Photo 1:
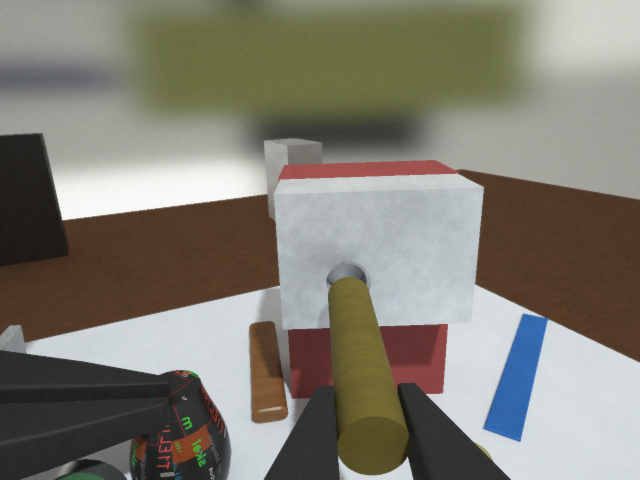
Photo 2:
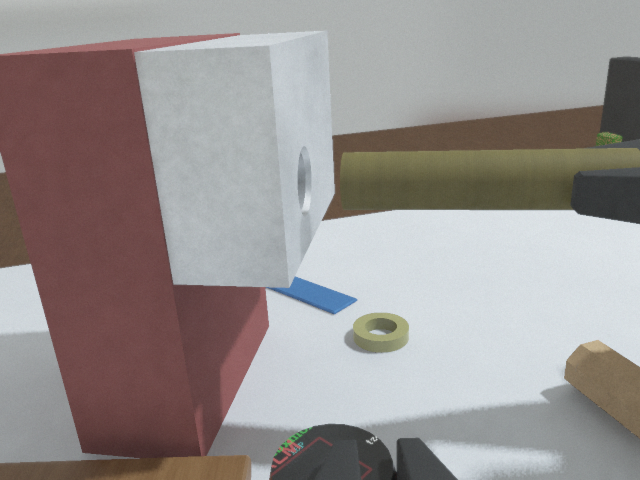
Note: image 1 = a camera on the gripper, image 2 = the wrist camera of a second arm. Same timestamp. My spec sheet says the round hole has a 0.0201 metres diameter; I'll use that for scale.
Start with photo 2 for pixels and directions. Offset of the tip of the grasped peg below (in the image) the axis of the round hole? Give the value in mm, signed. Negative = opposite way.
0.0

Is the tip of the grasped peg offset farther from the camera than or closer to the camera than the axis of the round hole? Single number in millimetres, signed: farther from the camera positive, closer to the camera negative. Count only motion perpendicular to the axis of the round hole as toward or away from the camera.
-0.1
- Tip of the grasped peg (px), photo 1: (348, 296)
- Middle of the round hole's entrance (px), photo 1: (346, 284)
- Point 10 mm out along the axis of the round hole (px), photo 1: (348, 292)
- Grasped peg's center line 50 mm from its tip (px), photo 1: (359, 359)
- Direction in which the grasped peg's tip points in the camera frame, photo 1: [-0.01, -0.31, 0.95]
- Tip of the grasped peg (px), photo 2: (344, 181)
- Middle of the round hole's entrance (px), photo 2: (304, 181)
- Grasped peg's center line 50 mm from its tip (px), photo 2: (500, 180)
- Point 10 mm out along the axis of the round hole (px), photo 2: (334, 181)
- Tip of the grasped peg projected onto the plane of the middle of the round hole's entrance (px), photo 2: (304, 181)
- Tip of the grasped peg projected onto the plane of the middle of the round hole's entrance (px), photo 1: (346, 283)
